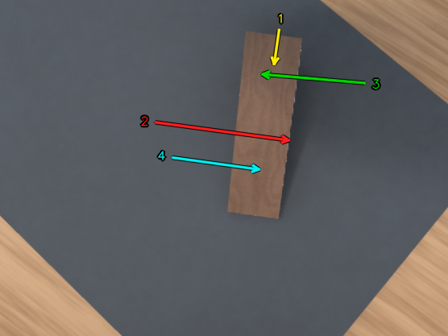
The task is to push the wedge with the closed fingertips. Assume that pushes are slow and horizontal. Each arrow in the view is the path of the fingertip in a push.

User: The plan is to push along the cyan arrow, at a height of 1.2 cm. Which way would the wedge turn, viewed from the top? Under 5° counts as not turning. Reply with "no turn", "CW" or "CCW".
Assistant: CCW
